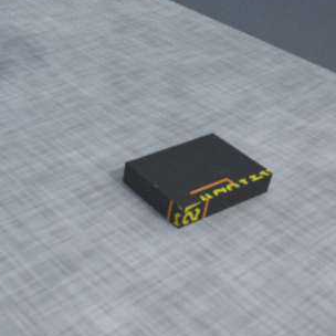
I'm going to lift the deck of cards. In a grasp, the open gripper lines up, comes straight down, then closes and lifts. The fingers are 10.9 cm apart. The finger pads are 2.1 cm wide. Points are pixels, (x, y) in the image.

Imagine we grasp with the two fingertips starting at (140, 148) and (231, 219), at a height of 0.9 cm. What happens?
It's held firmly, and lifts cleanly.
